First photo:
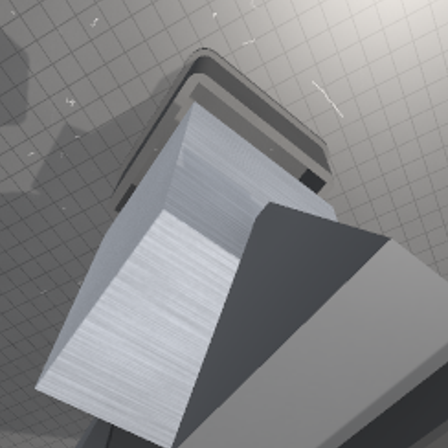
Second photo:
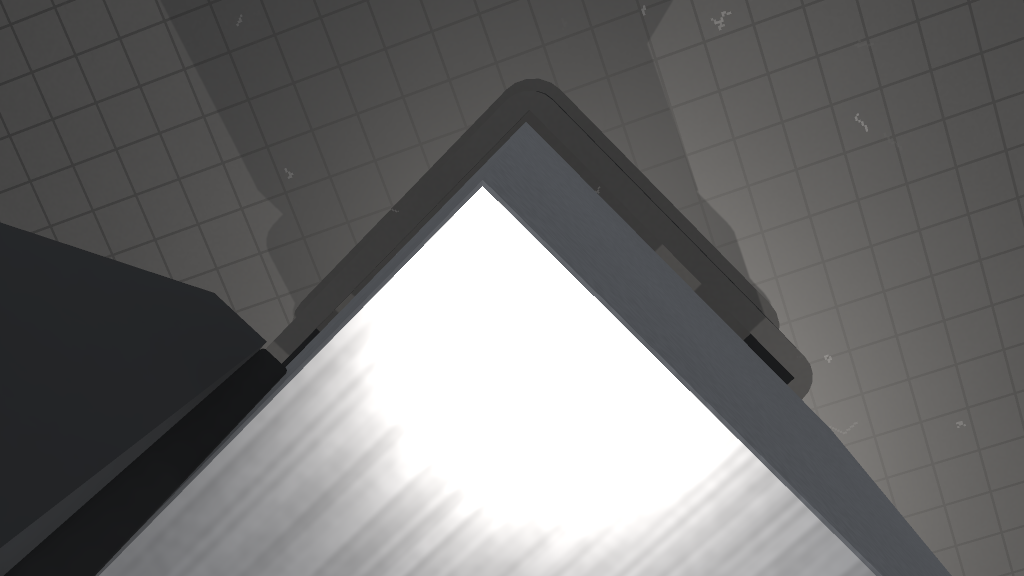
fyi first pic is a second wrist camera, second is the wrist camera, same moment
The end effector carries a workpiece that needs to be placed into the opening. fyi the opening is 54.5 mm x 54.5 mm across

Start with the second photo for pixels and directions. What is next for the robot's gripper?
It's lined up and straight, so slide it straight in.
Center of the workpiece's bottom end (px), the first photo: [217, 221]
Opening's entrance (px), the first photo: [219, 196]
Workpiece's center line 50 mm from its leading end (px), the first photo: [209, 309]
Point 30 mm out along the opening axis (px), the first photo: [215, 235]
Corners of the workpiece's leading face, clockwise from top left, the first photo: [194, 101], [332, 206], [235, 313], [104, 235]
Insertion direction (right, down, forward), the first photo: [-0.02, -0.59, 0.81]
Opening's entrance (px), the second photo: [529, 376]
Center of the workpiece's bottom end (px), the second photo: [526, 425]
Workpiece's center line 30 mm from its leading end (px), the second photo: [519, 536]
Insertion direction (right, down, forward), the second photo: [0.04, -0.21, 0.98]
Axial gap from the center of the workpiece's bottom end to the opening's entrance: 20 mm
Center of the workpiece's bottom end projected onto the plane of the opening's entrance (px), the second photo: [530, 377]
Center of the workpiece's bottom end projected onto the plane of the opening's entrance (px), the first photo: [219, 196]

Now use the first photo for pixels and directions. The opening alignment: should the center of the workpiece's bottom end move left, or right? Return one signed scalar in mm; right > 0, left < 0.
0

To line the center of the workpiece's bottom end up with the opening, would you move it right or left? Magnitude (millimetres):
0 mm
